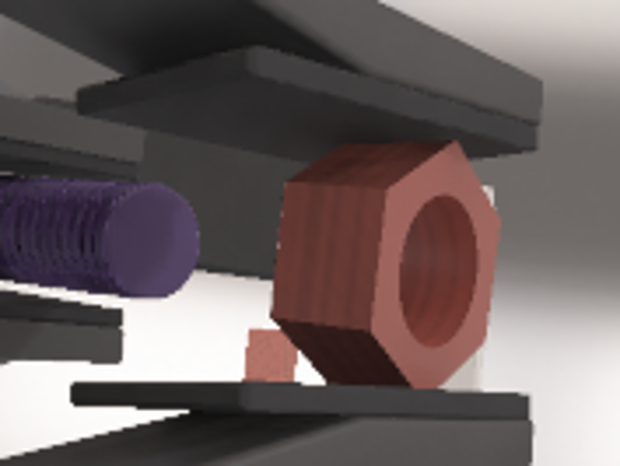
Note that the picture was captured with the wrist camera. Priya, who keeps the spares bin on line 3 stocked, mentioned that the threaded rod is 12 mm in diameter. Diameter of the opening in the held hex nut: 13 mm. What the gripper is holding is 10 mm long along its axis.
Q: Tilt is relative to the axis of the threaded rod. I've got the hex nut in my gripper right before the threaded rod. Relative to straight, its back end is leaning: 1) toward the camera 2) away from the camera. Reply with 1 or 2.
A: 2

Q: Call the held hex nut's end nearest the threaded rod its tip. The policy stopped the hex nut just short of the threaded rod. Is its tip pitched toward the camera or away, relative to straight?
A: Its tip is pitched toward the camera.

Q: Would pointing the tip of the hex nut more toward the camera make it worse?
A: Yes
